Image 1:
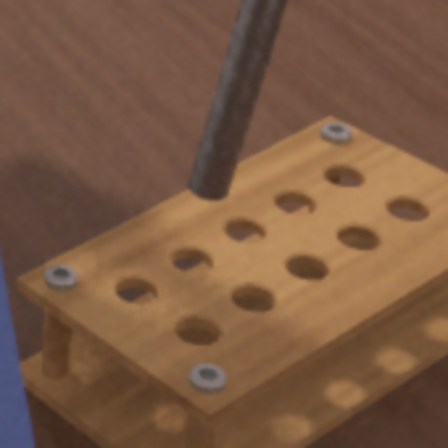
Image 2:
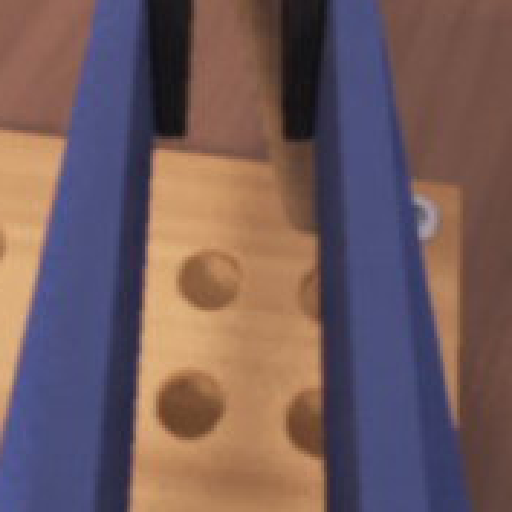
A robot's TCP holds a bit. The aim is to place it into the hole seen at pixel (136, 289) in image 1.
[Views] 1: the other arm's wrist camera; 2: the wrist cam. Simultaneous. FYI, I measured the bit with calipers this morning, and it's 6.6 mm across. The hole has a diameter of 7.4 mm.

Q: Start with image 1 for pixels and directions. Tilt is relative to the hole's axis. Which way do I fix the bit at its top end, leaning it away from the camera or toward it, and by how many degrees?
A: Toward the camera, 5°
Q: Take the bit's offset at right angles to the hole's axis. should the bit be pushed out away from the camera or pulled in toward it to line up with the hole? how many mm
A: pushed out away from the camera, 4.8 mm
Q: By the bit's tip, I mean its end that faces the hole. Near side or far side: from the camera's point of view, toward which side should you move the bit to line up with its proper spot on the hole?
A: Far side
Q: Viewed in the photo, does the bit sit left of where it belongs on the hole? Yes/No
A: No
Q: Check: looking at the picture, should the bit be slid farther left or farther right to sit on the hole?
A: Farther left
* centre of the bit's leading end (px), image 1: (206, 192)
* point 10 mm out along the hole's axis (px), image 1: (141, 244)
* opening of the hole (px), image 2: (320, 420)
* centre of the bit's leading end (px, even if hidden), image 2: (317, 209)
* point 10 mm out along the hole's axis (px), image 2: (324, 382)
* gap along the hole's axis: 25.6 mm
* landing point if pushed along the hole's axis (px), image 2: (308, 321)
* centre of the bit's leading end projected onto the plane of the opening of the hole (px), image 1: (190, 313)
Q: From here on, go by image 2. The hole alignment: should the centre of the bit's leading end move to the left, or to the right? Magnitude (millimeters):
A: 2.2 mm right
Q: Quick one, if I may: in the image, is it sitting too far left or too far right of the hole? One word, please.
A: left
